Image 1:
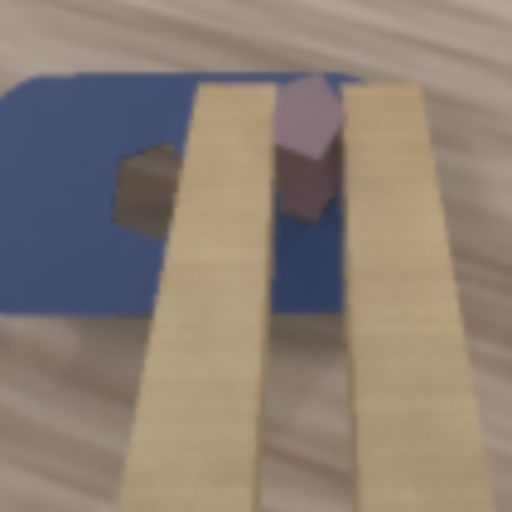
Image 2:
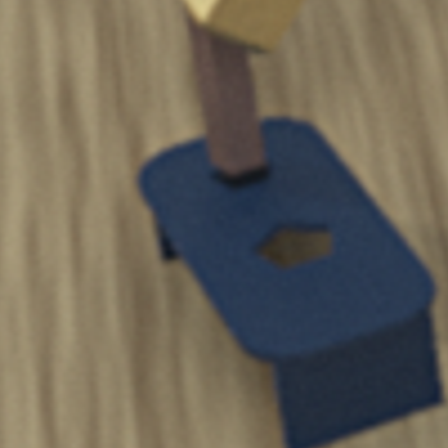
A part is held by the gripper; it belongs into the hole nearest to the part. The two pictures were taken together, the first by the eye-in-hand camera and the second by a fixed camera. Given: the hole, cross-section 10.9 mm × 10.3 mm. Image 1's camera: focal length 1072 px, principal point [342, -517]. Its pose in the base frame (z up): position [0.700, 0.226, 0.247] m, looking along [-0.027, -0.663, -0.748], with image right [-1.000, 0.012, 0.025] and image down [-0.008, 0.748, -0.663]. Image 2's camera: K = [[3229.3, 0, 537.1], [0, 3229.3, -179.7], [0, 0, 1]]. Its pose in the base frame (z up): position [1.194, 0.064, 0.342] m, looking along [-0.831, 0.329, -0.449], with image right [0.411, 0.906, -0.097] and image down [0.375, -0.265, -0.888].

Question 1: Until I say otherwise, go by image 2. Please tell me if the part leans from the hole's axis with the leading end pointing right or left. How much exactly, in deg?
0°

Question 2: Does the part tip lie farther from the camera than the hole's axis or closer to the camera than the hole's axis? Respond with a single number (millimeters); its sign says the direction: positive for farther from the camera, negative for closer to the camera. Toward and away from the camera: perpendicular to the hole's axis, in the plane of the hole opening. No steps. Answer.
0.0

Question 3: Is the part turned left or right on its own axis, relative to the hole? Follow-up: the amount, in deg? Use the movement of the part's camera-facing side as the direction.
0°

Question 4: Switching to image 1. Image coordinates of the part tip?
[306, 185]

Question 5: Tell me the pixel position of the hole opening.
[306, 188]

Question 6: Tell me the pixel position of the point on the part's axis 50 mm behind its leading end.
[306, 122]

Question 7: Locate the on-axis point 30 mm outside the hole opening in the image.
[305, 155]

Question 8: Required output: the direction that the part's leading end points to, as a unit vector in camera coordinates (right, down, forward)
[-0.03, 0.66, 0.75]

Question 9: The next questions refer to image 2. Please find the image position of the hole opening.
[243, 172]

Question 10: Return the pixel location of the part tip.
[240, 157]

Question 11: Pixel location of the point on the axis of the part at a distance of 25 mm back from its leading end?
[221, 41]

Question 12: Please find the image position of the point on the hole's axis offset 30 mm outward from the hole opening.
[220, 32]

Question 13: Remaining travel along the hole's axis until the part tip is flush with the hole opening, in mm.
3.2 mm

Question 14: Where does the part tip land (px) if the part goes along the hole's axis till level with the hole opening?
[242, 172]

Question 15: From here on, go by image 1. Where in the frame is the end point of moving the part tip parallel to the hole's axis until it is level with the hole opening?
[306, 188]

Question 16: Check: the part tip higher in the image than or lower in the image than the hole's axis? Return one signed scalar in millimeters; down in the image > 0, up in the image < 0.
-0.1
